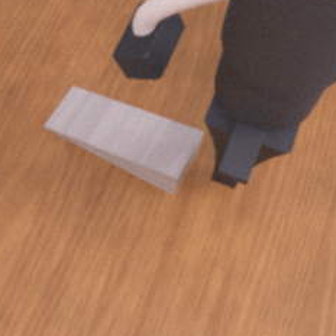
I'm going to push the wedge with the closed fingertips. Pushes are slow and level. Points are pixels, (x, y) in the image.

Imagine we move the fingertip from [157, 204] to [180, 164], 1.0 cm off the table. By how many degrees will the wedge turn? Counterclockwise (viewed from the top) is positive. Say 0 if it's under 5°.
24

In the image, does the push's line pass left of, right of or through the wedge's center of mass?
Right of it

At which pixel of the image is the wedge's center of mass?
[138, 141]

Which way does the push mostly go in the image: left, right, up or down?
up
